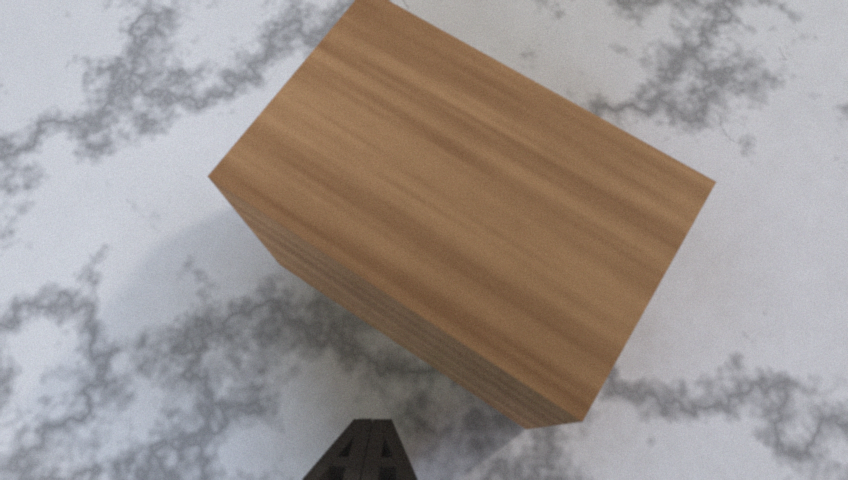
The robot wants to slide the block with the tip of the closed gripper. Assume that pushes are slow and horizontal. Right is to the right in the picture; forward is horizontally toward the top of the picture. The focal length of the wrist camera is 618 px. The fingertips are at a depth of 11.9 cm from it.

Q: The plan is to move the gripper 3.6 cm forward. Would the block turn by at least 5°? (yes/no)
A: yes

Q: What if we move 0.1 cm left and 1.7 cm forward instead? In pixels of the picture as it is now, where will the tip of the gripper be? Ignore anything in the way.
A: (369, 363)
